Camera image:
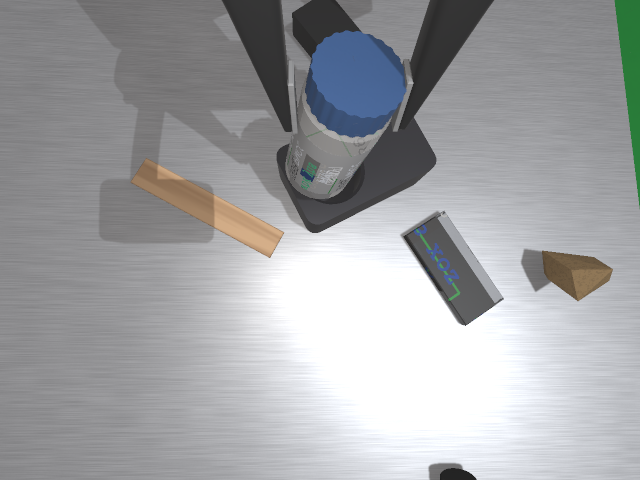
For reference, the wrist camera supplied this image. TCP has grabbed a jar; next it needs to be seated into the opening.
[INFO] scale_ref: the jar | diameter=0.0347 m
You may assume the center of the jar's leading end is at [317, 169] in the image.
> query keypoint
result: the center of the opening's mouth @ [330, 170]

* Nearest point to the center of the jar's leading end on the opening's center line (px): [333, 162]
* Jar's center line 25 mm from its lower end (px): [327, 146]

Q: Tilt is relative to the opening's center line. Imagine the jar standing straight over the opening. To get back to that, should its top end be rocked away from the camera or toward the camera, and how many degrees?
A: Toward the camera, 7 degrees.

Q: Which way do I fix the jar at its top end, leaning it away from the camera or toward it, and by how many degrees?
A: Toward the camera, 7°

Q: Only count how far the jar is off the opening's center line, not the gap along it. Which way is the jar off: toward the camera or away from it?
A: Toward the camera, 5.8 mm.

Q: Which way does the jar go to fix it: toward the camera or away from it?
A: Away from the camera, 5.8 mm.

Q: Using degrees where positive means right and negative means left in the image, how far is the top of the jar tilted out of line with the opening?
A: 7°

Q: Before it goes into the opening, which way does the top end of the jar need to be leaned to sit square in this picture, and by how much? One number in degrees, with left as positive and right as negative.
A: 7°
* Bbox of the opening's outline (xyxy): [300, 141, 361, 201]
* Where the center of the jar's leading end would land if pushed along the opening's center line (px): [316, 177]
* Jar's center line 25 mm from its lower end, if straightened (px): [319, 151]
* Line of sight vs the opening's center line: 20°
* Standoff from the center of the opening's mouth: 13.3 mm
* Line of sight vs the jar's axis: 27°
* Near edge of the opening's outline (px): [325, 200]
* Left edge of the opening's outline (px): [300, 164]
